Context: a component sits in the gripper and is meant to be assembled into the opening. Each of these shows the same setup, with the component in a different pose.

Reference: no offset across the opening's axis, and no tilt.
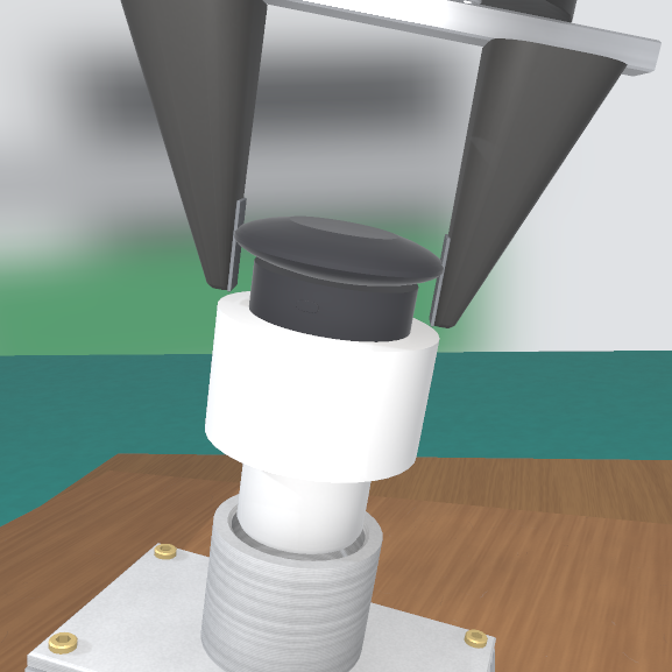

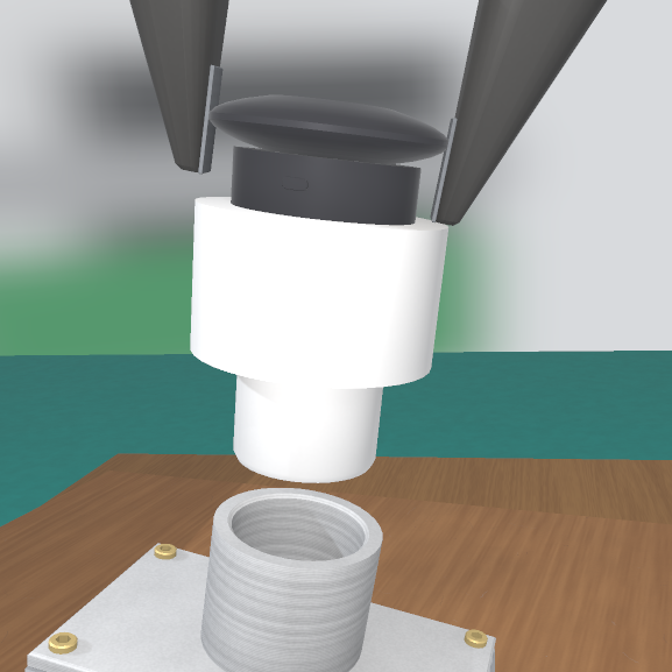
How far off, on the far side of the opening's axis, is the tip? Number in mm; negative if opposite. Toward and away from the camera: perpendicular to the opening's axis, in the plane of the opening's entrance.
-15.6

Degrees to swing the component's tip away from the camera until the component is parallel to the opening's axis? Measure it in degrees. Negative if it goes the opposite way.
2

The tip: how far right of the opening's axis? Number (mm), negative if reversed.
-1.2

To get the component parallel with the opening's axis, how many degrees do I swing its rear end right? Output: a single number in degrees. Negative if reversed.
4

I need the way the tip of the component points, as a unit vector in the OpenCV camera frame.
[-0.11, 0.95, 0.30]

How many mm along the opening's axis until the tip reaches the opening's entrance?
24.9 mm

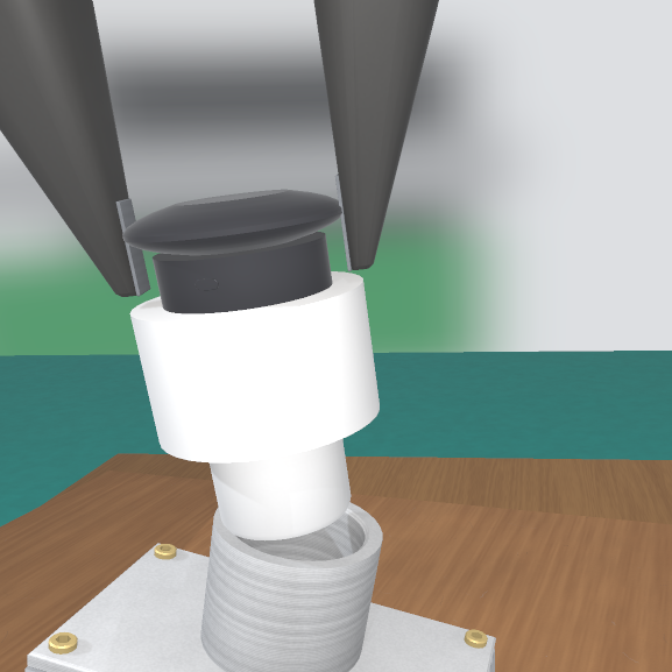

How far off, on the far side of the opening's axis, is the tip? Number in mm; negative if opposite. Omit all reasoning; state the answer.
-5.1

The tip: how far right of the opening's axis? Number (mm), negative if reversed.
-3.4

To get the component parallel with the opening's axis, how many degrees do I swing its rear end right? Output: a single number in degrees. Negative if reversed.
17

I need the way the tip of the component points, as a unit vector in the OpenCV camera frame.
[0.11, 0.94, 0.33]

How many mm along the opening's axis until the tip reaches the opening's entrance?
5.9 mm

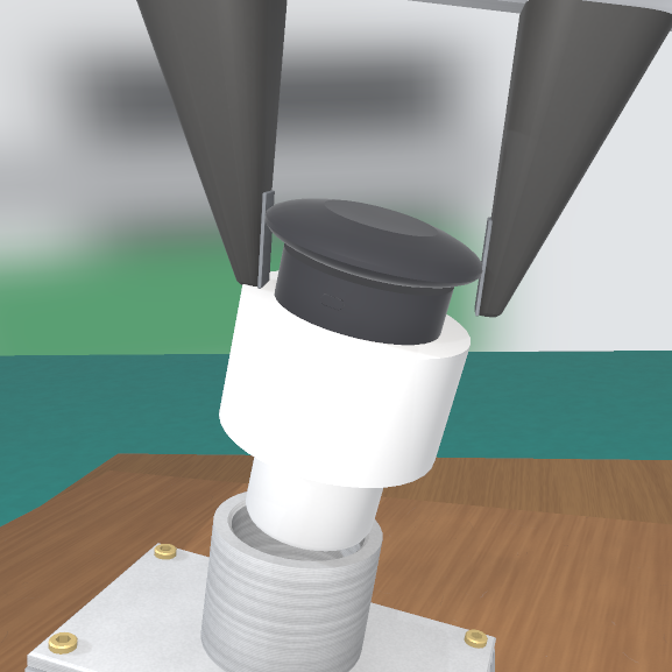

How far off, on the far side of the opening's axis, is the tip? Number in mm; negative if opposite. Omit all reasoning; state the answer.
-4.3

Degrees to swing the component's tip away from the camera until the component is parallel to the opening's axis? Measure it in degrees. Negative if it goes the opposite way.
-5

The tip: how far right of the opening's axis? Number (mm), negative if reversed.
1.9

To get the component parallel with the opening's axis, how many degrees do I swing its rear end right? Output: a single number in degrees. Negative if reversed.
-4

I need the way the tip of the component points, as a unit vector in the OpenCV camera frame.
[-0.25, 0.88, 0.39]

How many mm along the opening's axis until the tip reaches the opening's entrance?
5.1 mm

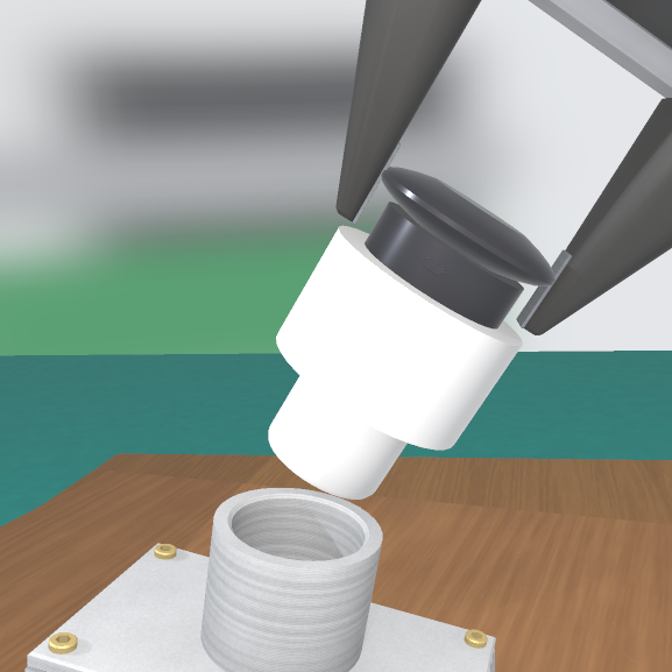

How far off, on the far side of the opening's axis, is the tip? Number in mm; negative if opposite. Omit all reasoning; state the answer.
7.7

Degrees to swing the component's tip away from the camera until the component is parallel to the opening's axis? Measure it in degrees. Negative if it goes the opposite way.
-1

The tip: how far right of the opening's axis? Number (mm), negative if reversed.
2.9

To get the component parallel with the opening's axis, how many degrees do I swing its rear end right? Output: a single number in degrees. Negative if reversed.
-21

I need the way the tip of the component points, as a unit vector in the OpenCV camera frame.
[-0.52, 0.80, 0.29]

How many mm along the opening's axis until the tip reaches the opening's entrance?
14.3 mm

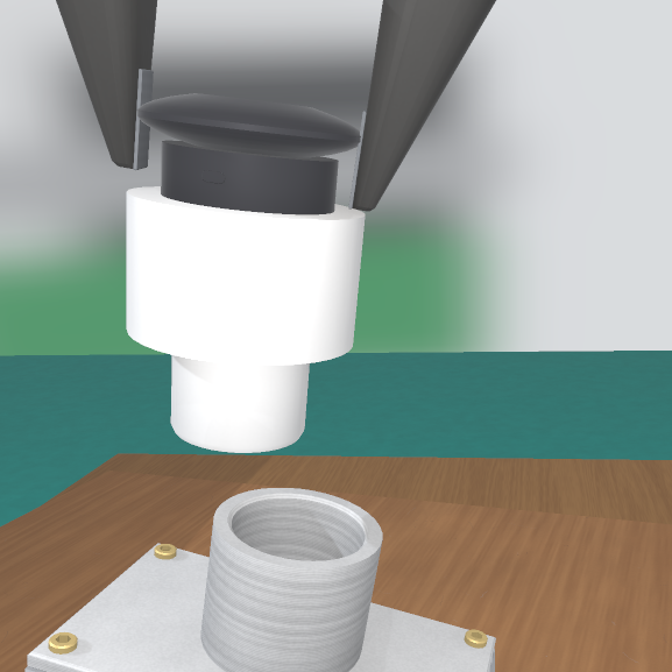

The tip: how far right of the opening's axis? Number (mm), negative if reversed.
-17.7

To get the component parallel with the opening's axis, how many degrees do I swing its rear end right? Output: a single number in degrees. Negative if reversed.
4

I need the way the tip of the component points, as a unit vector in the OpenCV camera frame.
[-0.11, 0.94, 0.33]

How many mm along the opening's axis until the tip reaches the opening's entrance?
22.8 mm

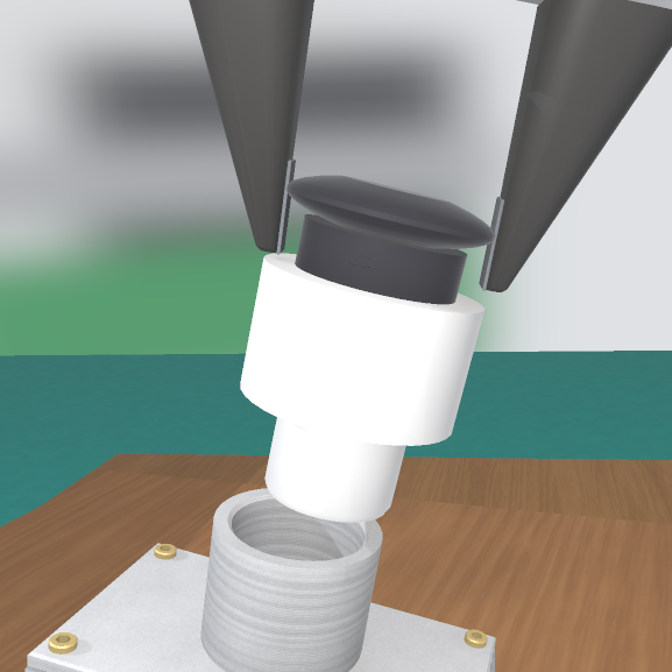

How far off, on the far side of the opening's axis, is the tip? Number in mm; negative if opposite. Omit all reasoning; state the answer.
-2.4

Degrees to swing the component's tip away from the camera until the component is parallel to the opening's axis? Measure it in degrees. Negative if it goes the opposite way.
2

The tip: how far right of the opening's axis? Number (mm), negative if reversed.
5.7

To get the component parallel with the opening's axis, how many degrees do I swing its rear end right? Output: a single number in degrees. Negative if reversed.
-3

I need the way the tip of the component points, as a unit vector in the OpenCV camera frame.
[-0.23, 0.93, 0.28]

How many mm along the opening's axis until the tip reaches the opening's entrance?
10.3 mm
